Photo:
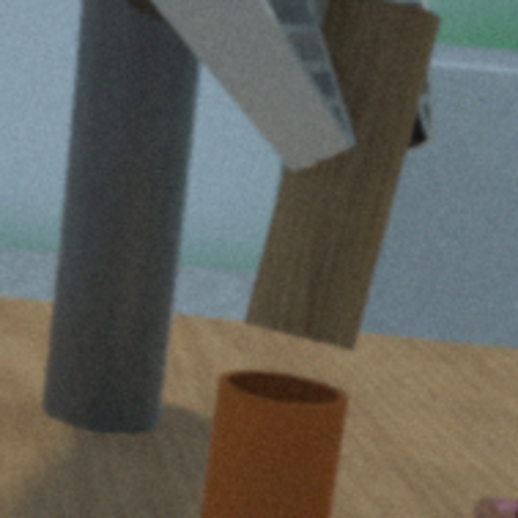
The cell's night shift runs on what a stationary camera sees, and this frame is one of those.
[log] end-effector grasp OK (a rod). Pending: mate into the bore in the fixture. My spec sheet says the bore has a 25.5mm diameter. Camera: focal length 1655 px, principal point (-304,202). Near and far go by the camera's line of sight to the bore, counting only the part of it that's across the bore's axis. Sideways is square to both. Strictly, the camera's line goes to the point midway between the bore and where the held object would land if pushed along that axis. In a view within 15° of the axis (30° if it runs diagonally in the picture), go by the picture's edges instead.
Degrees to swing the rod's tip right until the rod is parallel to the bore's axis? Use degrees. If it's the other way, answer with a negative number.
6

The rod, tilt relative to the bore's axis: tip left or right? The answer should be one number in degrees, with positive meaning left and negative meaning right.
6

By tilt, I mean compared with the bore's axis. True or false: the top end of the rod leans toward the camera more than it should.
False

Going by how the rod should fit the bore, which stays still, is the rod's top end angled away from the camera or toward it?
The top end is angled 13 degrees away from the camera.

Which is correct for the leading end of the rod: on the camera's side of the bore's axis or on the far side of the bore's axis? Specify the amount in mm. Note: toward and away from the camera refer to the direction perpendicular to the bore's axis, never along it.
Can't tell exactly from this view: probably between 4.0 mm to the camera's side and 7.0 mm to the far side. I'd look again from closer, or from another side.
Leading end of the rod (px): (298,336)
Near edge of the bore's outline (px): (280,401)
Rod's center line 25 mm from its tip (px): (325,234)
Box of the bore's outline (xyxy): [227, 372, 339, 404]
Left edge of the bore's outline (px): (227,378)
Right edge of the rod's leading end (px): (353,351)
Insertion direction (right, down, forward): [-0.07, 0.98, 0.18]
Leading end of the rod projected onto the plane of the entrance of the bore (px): (290,390)
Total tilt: 14°
